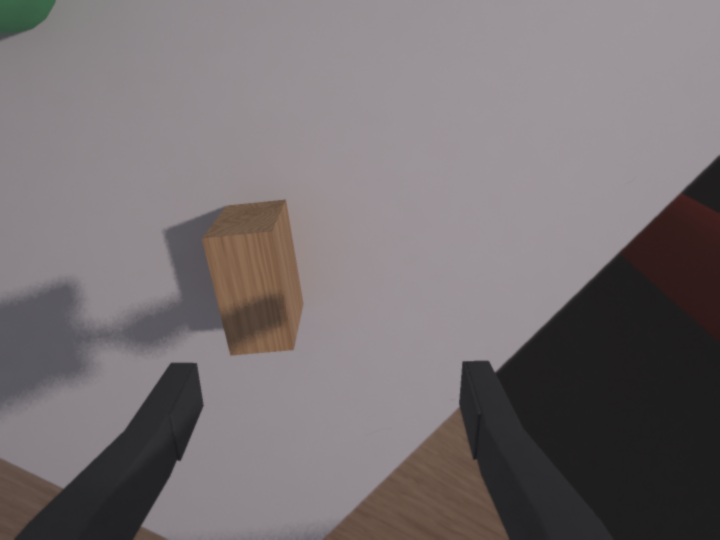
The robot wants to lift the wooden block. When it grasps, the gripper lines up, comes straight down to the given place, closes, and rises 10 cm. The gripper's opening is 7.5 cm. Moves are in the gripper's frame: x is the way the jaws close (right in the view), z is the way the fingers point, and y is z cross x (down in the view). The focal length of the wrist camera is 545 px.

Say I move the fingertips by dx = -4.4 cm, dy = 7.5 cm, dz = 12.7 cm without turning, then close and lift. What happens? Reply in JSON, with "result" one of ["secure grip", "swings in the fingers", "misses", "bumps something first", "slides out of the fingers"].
{"result": "misses"}
